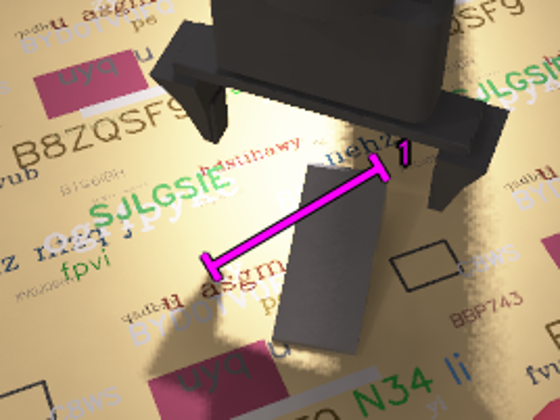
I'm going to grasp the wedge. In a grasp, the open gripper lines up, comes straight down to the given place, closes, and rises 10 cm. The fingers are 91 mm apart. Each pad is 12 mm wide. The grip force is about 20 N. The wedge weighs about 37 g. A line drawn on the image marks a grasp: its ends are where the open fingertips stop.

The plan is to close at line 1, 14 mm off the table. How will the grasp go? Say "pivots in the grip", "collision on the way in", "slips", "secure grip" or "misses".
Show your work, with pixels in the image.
Open fingertips: (211, 267) and (379, 167)
Way in: clear.
The fingers overlap it by 12 mm from their tips.
They meet a corner or a slope.
That's too steep for friction to hold.
Answer: slips
